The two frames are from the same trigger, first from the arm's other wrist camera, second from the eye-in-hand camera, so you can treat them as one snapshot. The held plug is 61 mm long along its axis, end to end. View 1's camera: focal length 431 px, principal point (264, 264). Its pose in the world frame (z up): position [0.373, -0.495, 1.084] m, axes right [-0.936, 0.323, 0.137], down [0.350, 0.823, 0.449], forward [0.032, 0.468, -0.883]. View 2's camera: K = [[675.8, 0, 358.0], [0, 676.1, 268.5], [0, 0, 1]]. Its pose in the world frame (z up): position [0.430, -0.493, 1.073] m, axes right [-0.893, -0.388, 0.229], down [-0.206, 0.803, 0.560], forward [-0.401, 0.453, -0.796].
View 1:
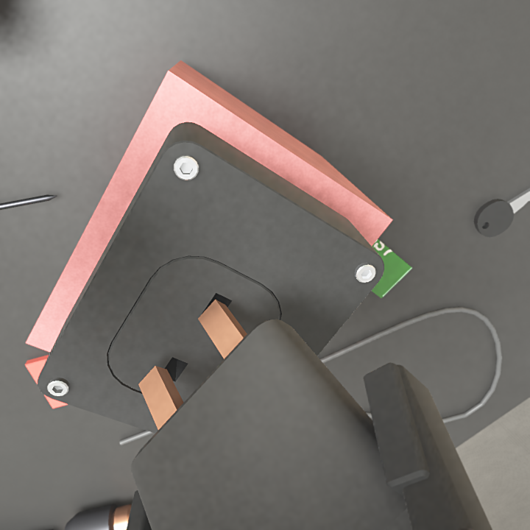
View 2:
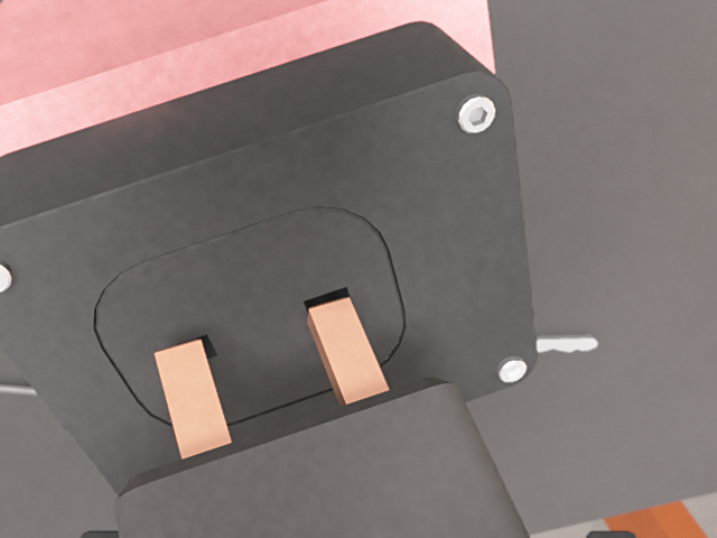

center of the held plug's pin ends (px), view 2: (255, 327)
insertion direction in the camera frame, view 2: [-0.23, -0.56, 0.80]
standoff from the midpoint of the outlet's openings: 0.39 cm
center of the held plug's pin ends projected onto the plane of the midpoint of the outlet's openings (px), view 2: (252, 310)
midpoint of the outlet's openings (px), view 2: (260, 328)
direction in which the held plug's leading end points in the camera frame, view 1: [-0.51, -0.55, 0.66]
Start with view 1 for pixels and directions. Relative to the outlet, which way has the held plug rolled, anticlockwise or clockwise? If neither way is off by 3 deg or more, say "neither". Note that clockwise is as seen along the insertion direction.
clockwise
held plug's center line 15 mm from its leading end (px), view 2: (288, 423)
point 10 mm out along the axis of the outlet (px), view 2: (268, 373)
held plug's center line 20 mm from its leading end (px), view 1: (217, 405)
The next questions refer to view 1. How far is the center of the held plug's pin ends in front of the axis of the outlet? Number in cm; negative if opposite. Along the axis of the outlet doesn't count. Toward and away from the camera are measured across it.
+0.17
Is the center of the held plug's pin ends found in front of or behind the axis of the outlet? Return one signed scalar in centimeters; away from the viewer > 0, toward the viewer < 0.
-0.17
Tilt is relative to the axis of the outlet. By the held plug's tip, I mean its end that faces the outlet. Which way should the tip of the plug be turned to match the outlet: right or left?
Right
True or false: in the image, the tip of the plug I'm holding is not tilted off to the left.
False
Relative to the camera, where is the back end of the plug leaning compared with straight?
Away from the camera
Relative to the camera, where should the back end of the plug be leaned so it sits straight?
Toward the camera
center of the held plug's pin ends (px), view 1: (181, 343)
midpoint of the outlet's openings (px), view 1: (194, 339)
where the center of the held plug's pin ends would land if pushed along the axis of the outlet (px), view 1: (181, 333)
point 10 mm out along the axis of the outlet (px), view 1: (194, 365)
